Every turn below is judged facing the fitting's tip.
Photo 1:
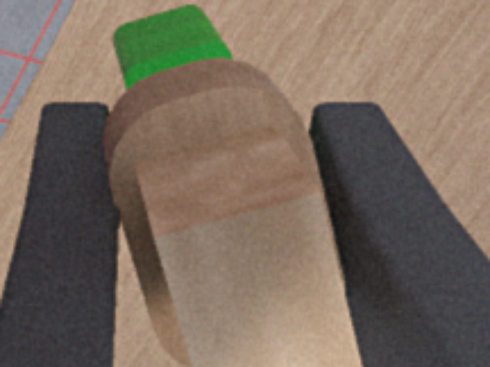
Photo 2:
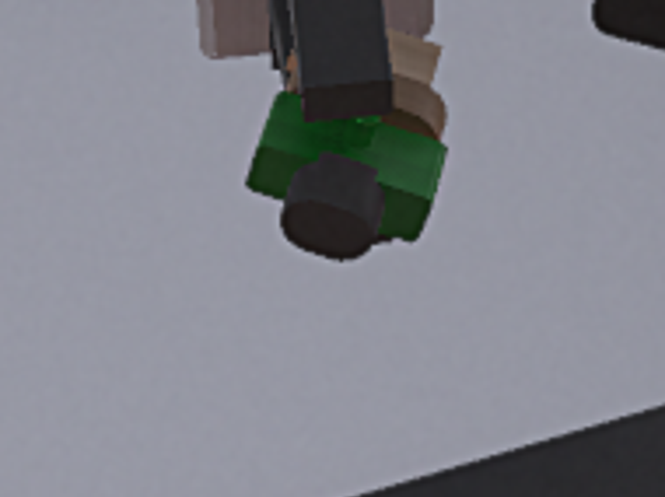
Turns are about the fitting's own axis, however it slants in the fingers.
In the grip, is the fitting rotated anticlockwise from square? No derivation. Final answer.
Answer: No
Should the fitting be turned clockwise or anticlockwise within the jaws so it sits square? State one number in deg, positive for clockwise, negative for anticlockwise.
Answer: -17
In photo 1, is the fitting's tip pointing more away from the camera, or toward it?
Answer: Away
